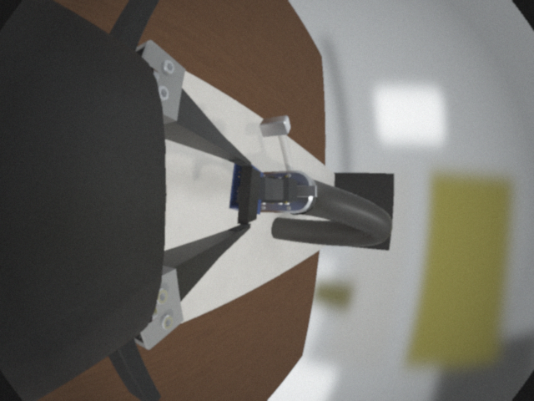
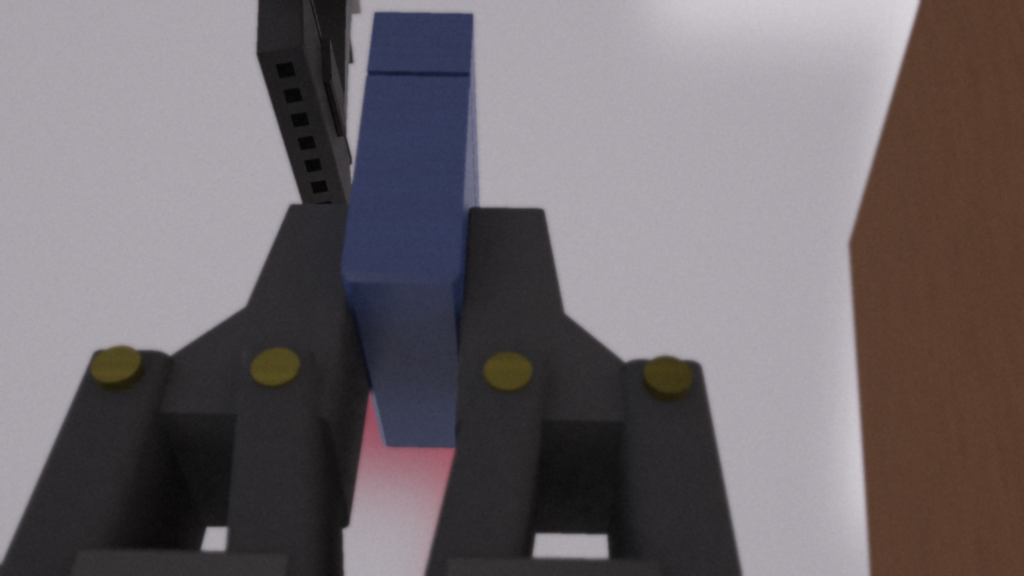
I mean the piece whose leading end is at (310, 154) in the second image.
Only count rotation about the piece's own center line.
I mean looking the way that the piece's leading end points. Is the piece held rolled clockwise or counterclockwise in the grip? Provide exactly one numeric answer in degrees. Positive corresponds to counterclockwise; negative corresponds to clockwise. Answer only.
-5
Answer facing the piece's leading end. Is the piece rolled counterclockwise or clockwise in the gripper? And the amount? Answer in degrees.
counterclockwise, 5 degrees
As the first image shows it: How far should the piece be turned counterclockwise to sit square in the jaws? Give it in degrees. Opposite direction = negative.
5
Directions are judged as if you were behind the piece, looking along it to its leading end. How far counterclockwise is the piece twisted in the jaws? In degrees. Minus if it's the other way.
-5
